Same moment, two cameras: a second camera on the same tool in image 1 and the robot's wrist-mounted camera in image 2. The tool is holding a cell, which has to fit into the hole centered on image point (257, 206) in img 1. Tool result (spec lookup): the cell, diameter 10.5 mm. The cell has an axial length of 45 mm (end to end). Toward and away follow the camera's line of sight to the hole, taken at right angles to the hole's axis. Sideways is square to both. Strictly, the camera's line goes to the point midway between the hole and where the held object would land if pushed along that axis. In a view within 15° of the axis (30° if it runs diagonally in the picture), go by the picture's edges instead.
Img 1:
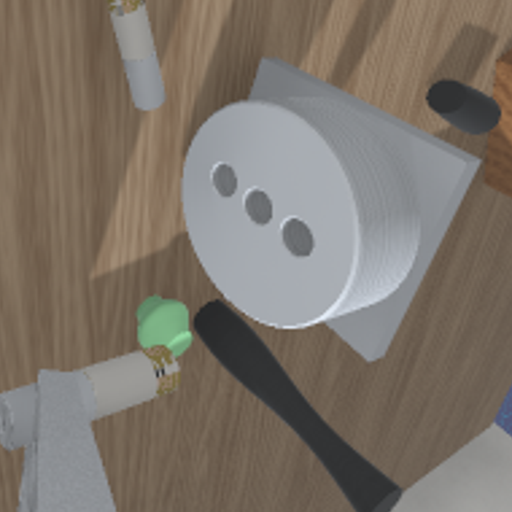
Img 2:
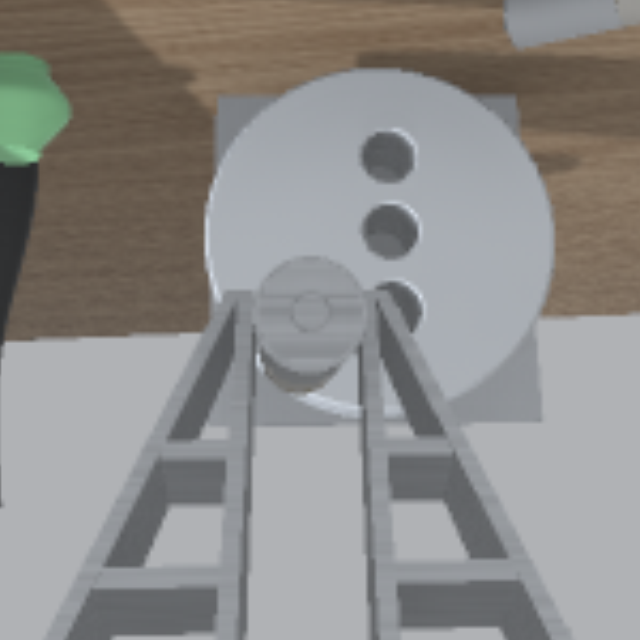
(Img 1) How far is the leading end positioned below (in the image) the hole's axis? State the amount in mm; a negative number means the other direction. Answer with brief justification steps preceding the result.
Leading end at (166, 367), hole at (257, 206)
Gap along the axis ≈ 53.2 mm
Pushed straight in, it lands at (313, 318)
Its miss has a component of 121.8 px toward the bottom of the picture
Scale that way ≈ 3.6 px/mm
Offset = 121.8 / 3.6 = 33.8 mm
Answer: 33.8
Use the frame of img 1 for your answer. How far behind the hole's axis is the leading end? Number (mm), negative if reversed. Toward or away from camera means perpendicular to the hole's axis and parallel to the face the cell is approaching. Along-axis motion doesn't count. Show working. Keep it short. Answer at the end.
Img 1: leading end at (166, 367), hole at (257, 206)
Img 2: leading end at (299, 353), hole at (391, 230)
Let g be the gap along the axis, d the offset away from img 1's camera, and s the offset downward in img 1
s ≈ 33.8 mm
In img 1 it looks 30.2 mm out along the axis: 0.7 g + 0.71 d - 0.09 s = 30.2
In img 2 it looks -5.8 mm across the axis (right is positive): -0.94 d - 0.33 s = -5.8
Solving: g = 53.3 mm, d = -5.7 mm
Answer: -5.7
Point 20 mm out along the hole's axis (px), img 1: (209, 216)
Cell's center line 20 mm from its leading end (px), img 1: (98, 390)
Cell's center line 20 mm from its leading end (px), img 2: (303, 339)
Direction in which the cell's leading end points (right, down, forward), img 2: [-0.06, 0.31, 0.95]
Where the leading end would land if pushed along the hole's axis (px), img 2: (301, 383)
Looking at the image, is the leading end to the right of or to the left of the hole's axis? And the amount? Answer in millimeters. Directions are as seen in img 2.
17.4 mm left
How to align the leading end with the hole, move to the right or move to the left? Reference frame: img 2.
Right
